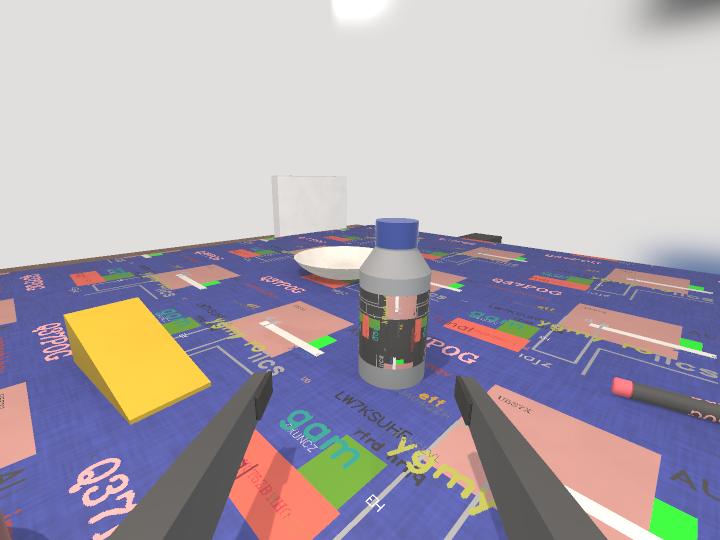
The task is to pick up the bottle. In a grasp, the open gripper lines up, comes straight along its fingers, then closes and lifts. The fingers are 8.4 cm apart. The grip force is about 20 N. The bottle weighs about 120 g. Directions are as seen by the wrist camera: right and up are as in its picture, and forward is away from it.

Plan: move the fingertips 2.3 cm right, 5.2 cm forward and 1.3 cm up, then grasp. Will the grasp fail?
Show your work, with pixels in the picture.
Open fingertips: (331, 332) and (468, 335)
Their height above the table: 4.4 cm
Way in: clear.
Between the pads: nothing. They close 0.7 cm short of it.
Answer: Yes
